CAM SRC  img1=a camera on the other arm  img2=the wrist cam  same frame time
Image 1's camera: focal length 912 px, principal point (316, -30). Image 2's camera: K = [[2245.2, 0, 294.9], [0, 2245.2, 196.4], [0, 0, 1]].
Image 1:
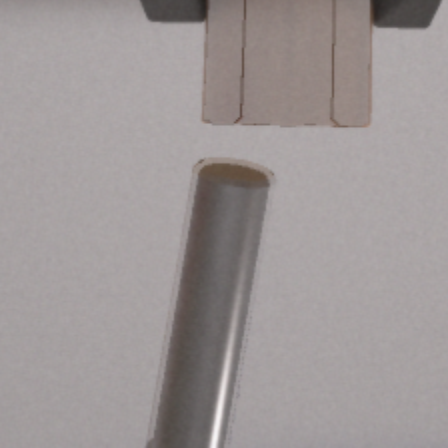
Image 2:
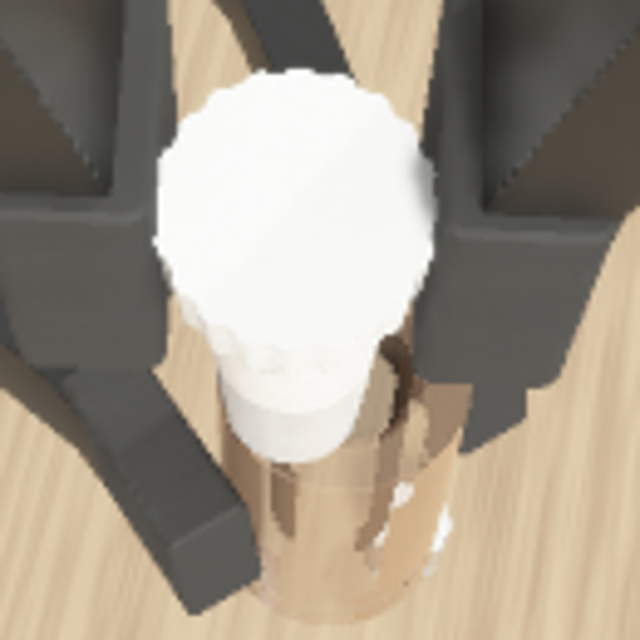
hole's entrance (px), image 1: (286, 125)
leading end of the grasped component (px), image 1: (235, 168)
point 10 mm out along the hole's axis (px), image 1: (284, 183)
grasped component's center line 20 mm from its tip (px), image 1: (216, 278)
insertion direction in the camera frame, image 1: [0.02, -0.99, 0.16]
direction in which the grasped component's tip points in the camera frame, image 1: [0.17, -0.98, -0.04]
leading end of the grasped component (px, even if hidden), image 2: (292, 396)
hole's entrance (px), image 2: (344, 369)
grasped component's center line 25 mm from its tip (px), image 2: (292, 367)
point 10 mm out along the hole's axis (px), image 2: (348, 335)
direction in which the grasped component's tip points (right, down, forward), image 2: [0.00, 0.20, 0.98]
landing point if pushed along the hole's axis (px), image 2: (291, 421)
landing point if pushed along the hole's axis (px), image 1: (237, 123)
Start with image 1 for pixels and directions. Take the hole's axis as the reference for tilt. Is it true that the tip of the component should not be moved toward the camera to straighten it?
Yes
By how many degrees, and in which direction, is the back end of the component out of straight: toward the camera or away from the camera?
12°, away from the camera
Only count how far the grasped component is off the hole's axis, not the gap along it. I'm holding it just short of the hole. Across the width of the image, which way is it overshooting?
To the left.
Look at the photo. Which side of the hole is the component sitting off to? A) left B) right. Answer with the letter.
A
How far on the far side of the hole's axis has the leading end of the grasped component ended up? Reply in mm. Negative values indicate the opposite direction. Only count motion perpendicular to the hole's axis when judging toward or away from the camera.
+2.4
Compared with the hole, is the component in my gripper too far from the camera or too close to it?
It's too far from the camera.
